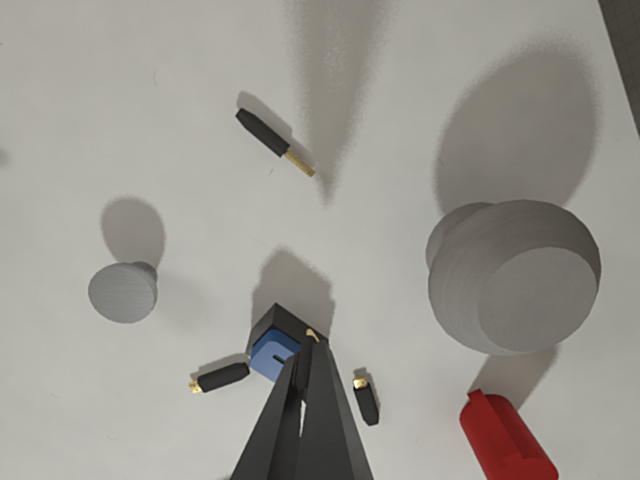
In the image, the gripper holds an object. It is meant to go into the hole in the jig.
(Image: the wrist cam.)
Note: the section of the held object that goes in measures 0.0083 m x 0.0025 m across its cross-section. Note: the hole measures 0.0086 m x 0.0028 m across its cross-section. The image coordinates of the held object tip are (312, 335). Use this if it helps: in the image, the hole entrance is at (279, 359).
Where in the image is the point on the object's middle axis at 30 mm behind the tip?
(308, 380)

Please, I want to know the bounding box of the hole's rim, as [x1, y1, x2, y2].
[272, 354, 286, 364]

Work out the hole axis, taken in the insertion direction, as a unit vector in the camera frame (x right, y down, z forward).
[-0.03, -0.34, 0.94]

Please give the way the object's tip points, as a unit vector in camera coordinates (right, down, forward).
[0.03, -0.33, 0.94]

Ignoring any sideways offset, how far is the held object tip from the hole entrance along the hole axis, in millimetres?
12 mm

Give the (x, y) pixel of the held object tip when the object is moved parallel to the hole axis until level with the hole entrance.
(312, 321)

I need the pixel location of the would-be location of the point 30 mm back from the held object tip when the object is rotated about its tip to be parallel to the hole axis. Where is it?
(313, 380)

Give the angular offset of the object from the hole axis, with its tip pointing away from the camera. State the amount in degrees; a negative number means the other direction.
0

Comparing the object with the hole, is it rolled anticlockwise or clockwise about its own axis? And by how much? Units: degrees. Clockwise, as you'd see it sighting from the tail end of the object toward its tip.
clockwise, 19°

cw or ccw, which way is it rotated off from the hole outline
cw

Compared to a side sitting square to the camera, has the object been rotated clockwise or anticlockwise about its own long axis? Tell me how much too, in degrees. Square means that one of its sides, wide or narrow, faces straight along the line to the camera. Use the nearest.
anticlockwise, 35°

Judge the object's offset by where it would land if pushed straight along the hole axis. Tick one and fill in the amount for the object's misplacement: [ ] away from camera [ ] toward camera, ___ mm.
Toward camera, 24 mm

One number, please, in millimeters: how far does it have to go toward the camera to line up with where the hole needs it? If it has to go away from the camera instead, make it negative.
-24 mm

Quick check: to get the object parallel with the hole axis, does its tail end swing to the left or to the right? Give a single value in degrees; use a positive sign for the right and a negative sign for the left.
+4

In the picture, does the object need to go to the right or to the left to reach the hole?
It needs to go to the left.

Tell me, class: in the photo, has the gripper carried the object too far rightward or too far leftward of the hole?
It has carried it too far rightward.

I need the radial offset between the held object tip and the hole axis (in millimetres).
28 mm
